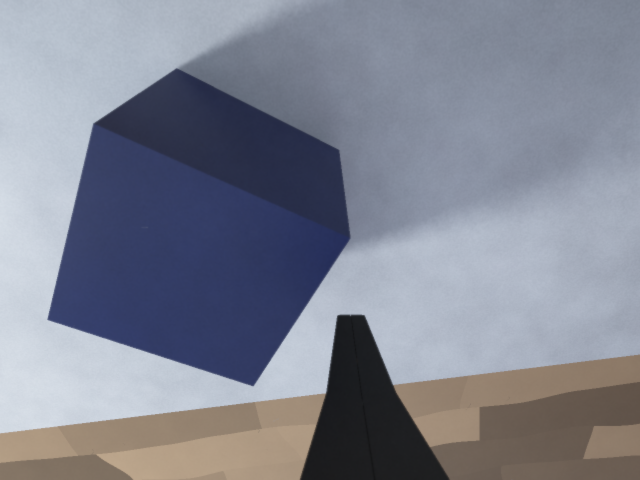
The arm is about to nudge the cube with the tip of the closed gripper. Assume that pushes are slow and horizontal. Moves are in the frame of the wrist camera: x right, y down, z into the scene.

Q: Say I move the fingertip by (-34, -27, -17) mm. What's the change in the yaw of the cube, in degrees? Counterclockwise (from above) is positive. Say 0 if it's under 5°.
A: 28

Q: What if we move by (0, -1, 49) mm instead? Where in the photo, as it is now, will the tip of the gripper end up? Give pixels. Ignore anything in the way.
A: (341, 295)

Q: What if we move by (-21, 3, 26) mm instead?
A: (286, 314)

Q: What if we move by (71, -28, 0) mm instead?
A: (585, 227)

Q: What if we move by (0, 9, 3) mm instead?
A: (349, 346)
